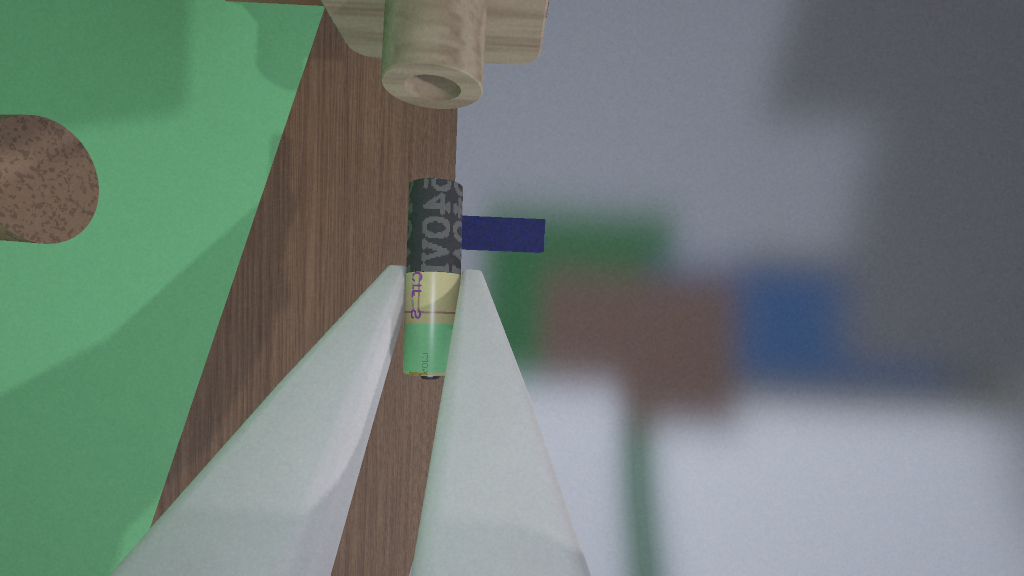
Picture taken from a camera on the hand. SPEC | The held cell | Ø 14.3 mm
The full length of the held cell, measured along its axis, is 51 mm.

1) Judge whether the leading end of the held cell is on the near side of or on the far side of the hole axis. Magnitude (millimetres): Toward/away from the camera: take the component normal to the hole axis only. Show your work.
Leading end at (436, 185), hole at (432, 88)
Gap along the axis ≈ 24.9 mm
Pushed straight in, it lands at (440, 94)
Its miss has a component of 4.9 px to the far side
Scale that way ≈ 1.65 px/mm
Offset = 4.9 / 1.65 = 3.0 mm
Answer: 3.0 mm to the far side
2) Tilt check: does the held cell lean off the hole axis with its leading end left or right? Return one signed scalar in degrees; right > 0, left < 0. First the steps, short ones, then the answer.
Leading end at (436, 185)
50 mm back along its center line: (430, 373)
If it were straight, that would be at (427, 372)
The difference has a component of 3.5 px right
At about 3.87 px/mm, that's 3.5 / 3.87 = 0.9 mm
Its tail end leans asin(0.9 / 50) = 1° that way, so its leading end points left
Answer: -1
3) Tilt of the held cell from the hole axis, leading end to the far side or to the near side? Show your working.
Leading end at (436, 185)
50 mm back along its center line: (430, 373)
If it were straight, that would be at (427, 372)
The difference has a component of 0.8 px to the near side
At about 0.53 px/mm, that's 0.8 / 0.53 = 1.5 mm
Its tail end leans asin(1.5 / 50) = 2° that way, so its leading end points to the far side
Answer: Far side
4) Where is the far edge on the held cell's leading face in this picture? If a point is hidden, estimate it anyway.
(435, 192)
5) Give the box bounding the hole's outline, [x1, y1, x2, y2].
[403, 74, 460, 100]
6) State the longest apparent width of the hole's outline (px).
57
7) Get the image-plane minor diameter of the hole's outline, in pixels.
25
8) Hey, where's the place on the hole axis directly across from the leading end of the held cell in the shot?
(427, 181)
